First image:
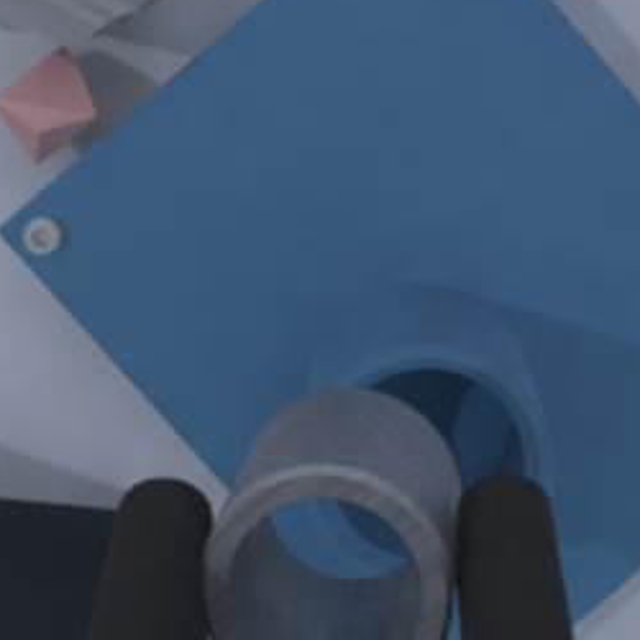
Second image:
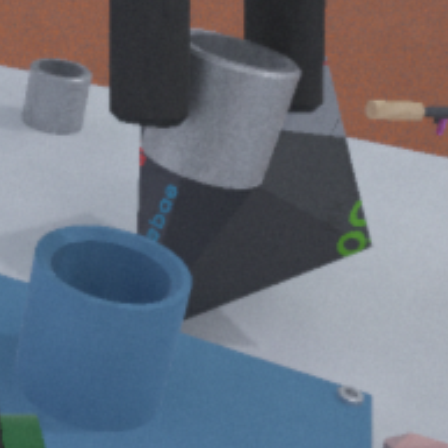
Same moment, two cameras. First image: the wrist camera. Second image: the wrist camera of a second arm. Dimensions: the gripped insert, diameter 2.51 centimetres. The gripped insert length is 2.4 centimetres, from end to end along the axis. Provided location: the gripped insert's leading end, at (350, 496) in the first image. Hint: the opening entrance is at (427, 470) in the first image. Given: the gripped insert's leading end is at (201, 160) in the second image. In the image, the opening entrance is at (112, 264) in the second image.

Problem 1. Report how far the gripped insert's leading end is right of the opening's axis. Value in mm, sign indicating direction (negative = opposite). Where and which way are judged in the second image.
12.9
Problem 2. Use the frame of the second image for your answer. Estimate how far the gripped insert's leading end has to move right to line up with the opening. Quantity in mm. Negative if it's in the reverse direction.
-12.9
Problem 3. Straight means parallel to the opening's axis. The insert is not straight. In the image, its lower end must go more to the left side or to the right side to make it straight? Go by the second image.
right
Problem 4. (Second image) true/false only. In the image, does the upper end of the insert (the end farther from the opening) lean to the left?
false
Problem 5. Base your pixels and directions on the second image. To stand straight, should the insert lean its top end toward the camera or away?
toward
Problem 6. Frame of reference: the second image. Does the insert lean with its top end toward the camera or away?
away
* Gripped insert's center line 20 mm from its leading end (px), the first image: (329, 576)
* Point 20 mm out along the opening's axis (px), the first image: (433, 536)
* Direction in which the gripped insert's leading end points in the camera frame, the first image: [0.09, -0.05, 1.00]
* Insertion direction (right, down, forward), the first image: [-0.01, -0.06, 1.00]
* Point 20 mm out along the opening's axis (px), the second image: (130, 182)
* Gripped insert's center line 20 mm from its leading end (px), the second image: (231, 68)
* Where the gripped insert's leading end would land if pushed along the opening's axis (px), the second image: (172, 277)
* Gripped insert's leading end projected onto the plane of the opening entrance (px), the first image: (353, 409)
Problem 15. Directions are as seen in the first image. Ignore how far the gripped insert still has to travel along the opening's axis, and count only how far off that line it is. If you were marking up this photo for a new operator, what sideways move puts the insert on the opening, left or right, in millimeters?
Right, 9.5 mm
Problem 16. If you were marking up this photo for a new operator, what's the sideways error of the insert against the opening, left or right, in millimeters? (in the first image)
Left, 9.5 mm
